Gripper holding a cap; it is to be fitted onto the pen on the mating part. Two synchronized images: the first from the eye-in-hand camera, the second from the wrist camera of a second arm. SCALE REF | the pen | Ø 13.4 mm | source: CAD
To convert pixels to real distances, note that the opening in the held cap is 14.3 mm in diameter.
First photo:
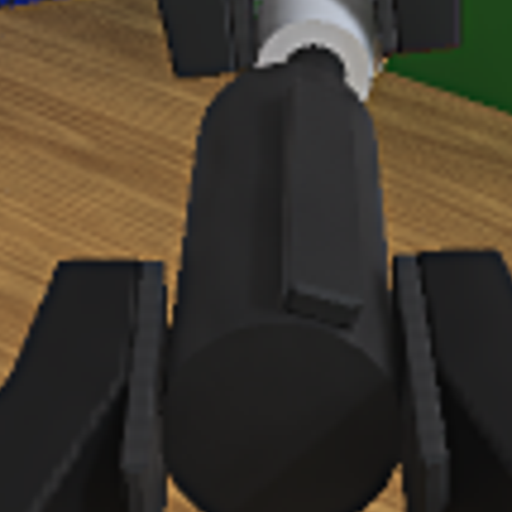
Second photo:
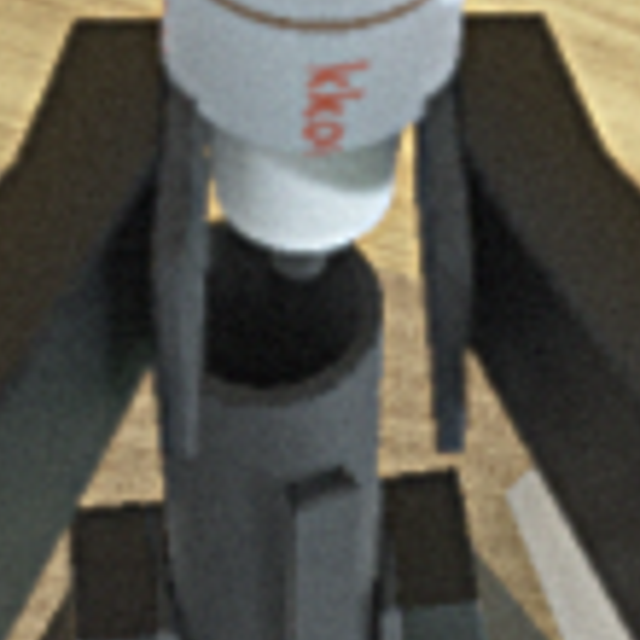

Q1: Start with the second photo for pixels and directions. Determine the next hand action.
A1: Tilt the cap's rear end 2 deg left and 2 deg farther from the camera, pivoting on its leading end. Shift the cap 2 mm right. Then slide it straight on.
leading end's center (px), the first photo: (286, 147)
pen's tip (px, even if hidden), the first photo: (311, 111)
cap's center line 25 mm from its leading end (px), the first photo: (284, 259)
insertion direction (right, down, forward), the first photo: [0.05, -0.44, 0.90]
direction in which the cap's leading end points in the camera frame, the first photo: [0.02, -0.40, 0.92]
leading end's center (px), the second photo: (264, 304)
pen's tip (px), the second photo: (297, 252)
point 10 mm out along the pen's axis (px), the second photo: (293, 327)
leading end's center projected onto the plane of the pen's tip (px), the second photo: (266, 247)
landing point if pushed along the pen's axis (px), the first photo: (289, 116)
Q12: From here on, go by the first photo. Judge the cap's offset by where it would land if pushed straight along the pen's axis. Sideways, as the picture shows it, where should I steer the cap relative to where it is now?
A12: Further right
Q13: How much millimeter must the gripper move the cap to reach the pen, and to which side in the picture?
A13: 2 mm to the right
